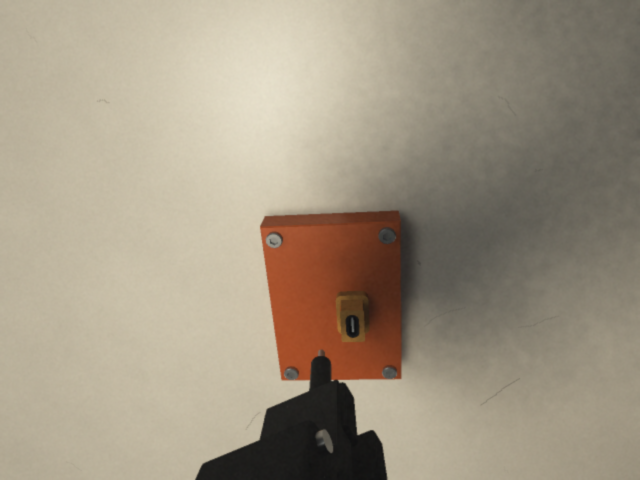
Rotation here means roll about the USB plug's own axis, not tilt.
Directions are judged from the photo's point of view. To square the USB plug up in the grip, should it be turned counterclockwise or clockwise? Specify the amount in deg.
Counterclockwise, 25.3°
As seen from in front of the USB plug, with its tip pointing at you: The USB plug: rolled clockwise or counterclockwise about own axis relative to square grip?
Counterclockwise
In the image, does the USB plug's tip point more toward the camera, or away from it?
Away
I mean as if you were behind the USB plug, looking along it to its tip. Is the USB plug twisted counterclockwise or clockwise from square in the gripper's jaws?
Clockwise
